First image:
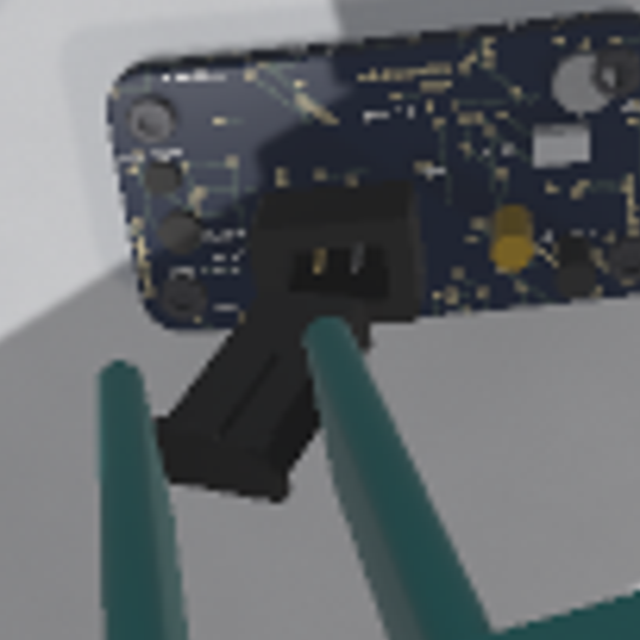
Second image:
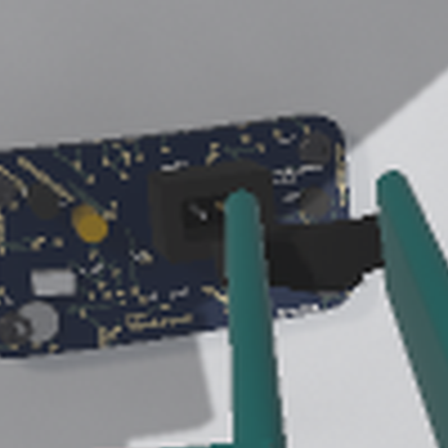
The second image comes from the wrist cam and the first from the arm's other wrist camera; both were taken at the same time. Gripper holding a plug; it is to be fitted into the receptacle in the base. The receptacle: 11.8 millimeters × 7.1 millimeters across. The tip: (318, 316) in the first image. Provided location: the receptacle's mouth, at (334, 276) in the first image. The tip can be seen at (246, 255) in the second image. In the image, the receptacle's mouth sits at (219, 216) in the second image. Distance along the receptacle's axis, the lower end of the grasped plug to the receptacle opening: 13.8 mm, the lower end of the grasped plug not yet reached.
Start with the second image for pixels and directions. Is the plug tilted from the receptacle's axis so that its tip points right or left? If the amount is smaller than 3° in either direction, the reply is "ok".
Left
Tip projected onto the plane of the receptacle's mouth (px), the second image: (220, 234)
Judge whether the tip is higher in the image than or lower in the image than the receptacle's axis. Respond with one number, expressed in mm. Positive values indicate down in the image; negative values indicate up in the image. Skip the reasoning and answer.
2.9
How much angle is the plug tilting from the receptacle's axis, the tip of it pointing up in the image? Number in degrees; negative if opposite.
-12.4
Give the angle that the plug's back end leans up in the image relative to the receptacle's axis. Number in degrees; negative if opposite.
12.4
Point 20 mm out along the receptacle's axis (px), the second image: (258, 246)
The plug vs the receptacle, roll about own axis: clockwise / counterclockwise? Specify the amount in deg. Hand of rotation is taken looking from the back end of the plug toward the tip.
Counterclockwise, 2.9°
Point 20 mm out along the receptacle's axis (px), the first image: (313, 371)
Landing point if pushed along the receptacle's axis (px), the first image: (332, 254)
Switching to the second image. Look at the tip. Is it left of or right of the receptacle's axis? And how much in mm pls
Right, 0.1 mm
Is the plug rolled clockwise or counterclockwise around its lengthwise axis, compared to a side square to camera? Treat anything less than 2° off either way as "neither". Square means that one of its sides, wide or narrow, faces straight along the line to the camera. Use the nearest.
Counterclockwise
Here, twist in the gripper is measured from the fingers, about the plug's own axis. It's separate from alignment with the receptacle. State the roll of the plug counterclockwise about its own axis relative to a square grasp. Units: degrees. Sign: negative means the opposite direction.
6.6
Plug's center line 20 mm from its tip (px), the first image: (225, 448)
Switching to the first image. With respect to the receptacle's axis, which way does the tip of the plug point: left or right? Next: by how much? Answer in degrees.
Right, 15.9°
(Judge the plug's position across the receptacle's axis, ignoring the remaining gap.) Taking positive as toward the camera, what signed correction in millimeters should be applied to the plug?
-2.8 mm
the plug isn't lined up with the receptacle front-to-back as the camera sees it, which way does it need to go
back, away from the camera
